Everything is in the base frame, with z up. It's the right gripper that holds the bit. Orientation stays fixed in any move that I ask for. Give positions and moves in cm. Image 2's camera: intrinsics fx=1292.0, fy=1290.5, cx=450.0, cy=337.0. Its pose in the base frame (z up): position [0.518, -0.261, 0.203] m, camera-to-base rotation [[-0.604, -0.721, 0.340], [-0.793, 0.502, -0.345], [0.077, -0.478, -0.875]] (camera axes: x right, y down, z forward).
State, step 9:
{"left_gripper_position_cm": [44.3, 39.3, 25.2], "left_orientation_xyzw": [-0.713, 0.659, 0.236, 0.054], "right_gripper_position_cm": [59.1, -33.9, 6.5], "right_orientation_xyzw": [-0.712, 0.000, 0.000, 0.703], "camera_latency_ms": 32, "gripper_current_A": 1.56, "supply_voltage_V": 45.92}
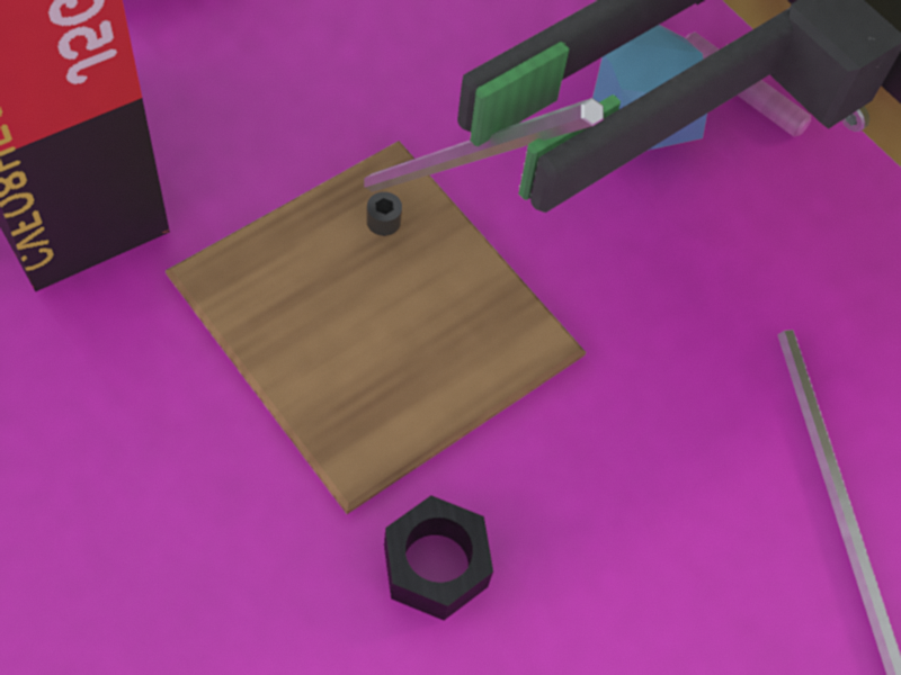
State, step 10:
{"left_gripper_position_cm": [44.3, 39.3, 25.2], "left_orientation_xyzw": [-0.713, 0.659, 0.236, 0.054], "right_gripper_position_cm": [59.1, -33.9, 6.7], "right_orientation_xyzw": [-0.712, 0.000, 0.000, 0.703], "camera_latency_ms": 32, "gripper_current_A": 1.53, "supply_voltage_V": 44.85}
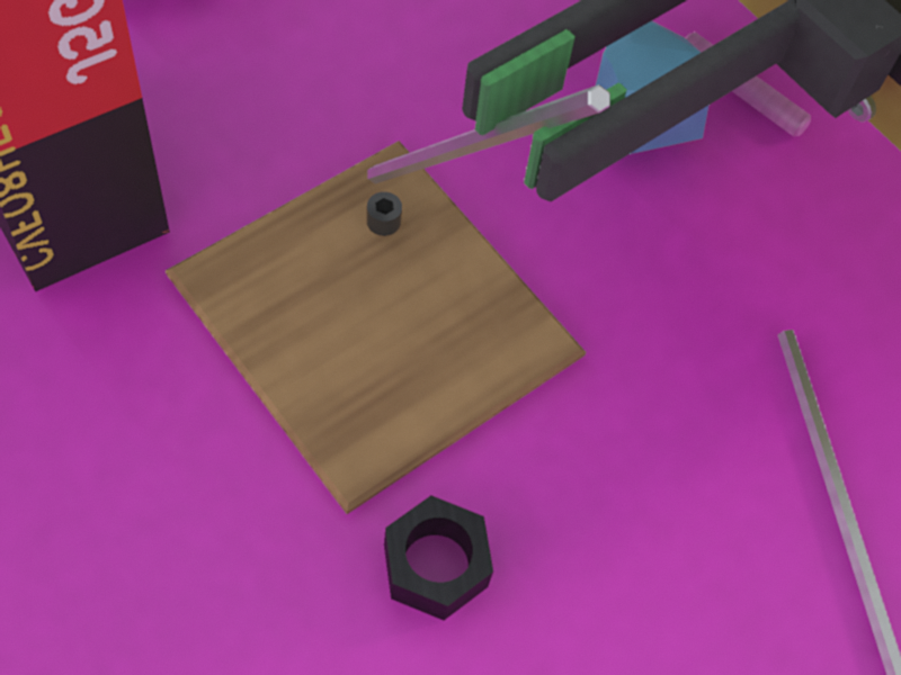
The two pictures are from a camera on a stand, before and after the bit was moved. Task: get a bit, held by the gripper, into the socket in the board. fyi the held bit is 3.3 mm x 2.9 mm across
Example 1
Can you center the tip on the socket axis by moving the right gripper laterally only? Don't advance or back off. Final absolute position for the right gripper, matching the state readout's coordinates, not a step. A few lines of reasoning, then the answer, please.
Now at [59.1, -33.9, 6.7]
Move by [-0.3, 0.0, 0.0]
x: 59.1 - 0.3 = 58.8
y: -33.9 + 0.0 = -33.9
z: 6.7 + 0.0 = 6.7
Answer: [58.8, -33.9, 6.7]
